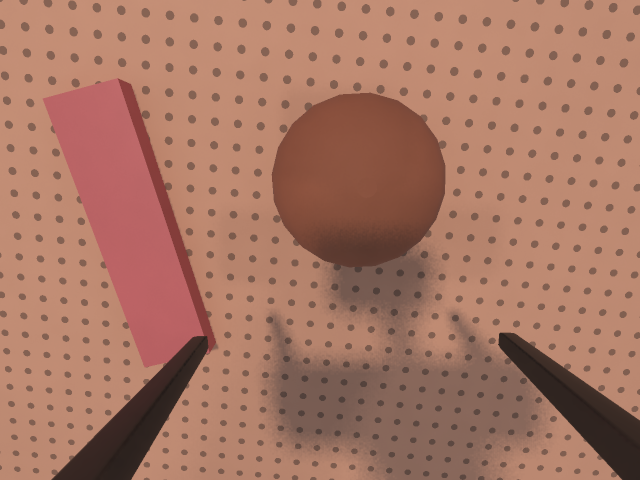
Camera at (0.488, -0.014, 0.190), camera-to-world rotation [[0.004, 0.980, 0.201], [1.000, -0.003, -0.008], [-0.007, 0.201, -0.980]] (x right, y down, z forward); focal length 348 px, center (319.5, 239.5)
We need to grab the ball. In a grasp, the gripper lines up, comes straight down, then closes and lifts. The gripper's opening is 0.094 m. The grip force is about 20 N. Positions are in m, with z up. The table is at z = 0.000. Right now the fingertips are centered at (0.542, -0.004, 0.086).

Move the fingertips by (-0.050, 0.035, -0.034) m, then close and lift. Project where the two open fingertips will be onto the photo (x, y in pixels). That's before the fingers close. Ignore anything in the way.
(317, 182) and (559, 178)

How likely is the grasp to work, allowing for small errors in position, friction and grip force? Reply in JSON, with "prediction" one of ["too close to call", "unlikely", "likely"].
{"prediction": "unlikely"}
